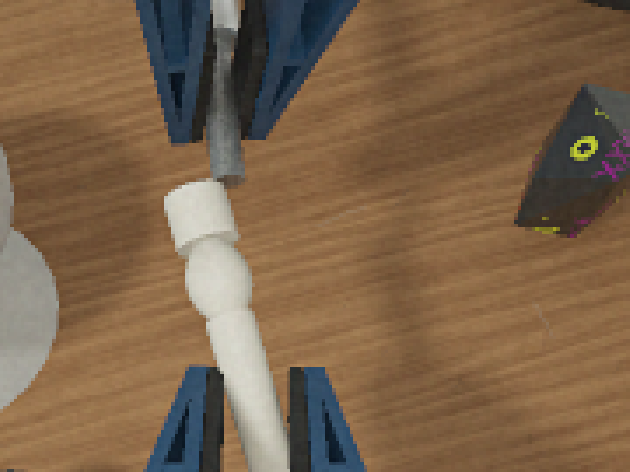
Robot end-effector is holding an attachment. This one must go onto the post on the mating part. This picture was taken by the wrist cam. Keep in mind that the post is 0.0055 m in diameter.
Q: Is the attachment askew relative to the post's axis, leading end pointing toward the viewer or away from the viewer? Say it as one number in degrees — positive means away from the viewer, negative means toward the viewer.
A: 0

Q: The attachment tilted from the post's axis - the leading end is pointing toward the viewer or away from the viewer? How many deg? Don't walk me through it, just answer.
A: 0 degrees

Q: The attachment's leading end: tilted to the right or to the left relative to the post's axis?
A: left

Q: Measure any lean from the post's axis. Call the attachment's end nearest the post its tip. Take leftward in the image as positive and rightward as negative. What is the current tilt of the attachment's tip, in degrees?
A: 9°

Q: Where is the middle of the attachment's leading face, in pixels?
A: (193, 193)

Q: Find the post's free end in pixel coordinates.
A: (229, 181)

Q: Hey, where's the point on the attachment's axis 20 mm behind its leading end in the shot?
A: (227, 308)

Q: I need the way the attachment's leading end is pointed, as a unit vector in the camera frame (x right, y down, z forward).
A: [-0.27, -0.94, 0.20]

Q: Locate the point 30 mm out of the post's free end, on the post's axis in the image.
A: (249, 361)

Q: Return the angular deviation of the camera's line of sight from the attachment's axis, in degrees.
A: 69 degrees

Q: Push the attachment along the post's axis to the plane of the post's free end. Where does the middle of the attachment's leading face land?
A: (193, 185)

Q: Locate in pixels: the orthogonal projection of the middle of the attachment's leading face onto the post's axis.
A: (230, 189)
